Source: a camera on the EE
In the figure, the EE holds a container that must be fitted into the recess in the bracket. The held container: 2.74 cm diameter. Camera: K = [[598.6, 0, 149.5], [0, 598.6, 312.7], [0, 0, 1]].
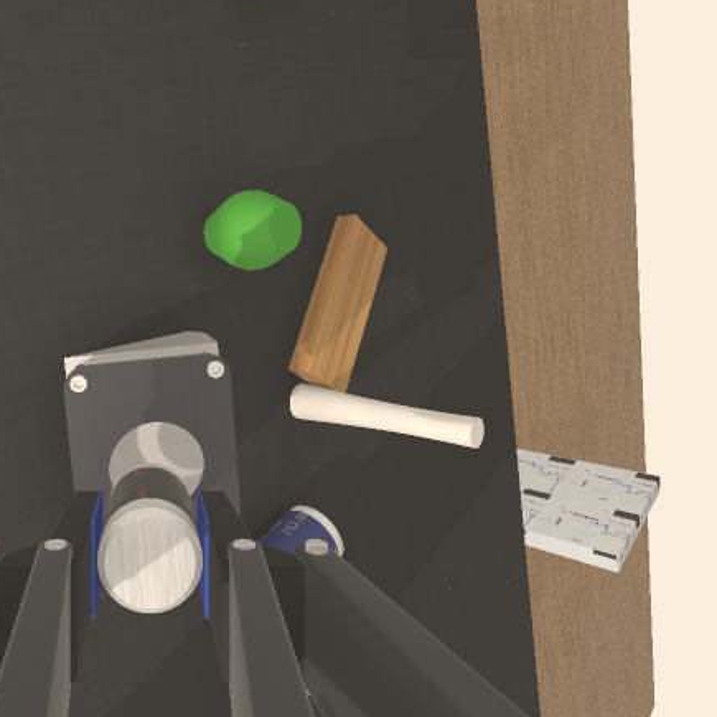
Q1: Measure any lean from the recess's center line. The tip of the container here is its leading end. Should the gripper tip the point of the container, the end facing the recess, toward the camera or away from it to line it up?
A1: Toward the camera
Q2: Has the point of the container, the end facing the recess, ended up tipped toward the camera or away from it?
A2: Away from it
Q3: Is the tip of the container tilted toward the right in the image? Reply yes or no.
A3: yes
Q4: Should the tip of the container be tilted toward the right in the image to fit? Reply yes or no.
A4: no
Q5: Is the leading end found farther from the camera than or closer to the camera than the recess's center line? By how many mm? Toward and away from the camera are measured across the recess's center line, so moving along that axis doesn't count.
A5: 4.9 mm farther
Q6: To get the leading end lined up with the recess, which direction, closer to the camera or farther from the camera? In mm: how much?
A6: 4.9 mm closer
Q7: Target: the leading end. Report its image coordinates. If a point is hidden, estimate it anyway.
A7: (149, 501)
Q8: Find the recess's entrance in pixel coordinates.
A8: (157, 469)
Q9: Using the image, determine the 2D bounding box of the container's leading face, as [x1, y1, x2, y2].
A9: [115, 467, 184, 535]
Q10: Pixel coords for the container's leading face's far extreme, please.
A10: (157, 535)
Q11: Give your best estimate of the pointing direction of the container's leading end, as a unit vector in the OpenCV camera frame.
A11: [0.00, 0.00, 1.00]
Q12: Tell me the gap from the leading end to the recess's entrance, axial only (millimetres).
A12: 14.0
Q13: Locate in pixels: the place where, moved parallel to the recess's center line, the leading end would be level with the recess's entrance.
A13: (146, 485)
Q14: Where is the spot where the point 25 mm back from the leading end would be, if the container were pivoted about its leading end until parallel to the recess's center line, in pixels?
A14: (157, 536)
